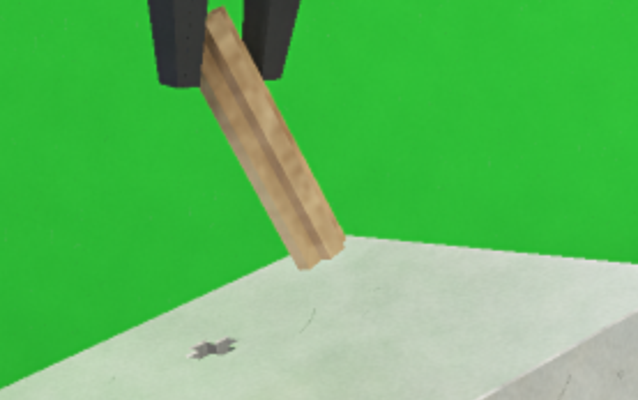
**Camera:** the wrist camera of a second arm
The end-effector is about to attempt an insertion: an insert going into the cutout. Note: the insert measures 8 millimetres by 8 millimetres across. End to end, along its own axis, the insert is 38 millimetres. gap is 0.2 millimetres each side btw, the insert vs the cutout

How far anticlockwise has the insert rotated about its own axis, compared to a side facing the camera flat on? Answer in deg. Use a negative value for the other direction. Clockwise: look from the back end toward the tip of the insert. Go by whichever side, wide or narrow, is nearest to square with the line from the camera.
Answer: +31.3

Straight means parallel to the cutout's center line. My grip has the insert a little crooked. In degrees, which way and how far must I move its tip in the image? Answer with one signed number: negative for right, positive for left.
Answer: 17.4°

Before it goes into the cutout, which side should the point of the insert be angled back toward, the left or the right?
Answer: It should be angled back toward the left.

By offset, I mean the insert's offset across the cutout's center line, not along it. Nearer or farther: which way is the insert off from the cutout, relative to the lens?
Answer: Nearer

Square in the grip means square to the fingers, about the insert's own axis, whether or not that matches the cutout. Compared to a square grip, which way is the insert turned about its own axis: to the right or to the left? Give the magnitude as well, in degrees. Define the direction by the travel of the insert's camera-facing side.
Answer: left, 8.7°

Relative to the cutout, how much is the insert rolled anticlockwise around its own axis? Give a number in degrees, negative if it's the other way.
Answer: -3.7

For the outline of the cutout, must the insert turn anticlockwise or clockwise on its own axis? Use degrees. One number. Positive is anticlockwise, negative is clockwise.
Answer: +3.7
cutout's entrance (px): (213, 347)
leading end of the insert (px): (322, 255)
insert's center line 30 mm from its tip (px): (224, 71)
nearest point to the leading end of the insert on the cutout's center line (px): (197, 274)
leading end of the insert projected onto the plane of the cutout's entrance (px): (336, 330)
